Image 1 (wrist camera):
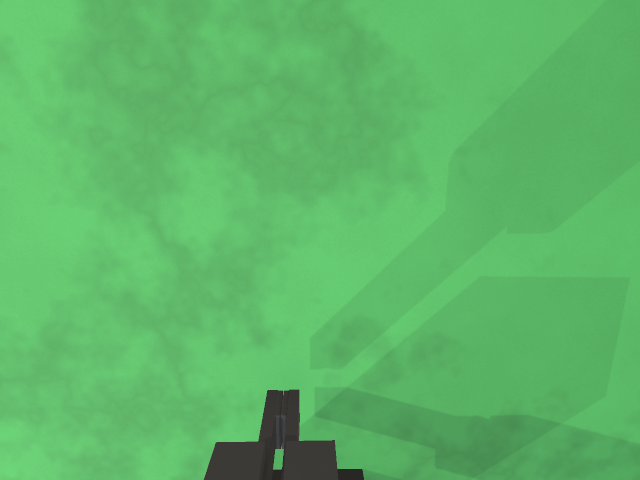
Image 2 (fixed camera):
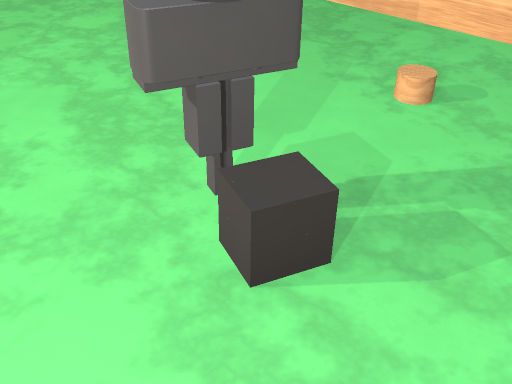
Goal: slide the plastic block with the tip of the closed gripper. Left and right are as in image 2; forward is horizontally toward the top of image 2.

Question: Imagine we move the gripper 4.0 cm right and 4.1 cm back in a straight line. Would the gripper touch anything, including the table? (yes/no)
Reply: yes
